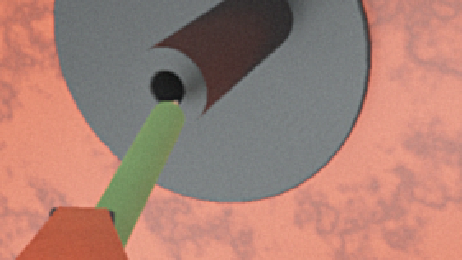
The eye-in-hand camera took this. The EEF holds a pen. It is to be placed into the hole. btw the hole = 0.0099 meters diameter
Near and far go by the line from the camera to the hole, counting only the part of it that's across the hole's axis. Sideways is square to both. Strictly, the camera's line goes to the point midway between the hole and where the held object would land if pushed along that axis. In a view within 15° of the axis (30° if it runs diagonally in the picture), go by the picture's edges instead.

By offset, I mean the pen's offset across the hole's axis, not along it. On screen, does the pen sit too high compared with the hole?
No

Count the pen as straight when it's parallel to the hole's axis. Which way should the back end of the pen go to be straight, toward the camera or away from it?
Away from the camera, by 13°.

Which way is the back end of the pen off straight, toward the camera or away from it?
Toward the camera, by 13°.
